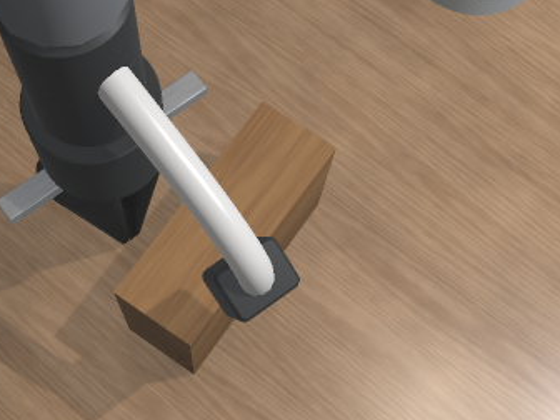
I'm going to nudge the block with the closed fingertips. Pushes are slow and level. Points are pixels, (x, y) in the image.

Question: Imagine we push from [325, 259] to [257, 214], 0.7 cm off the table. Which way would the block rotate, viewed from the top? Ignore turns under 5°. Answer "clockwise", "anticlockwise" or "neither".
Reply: anticlockwise
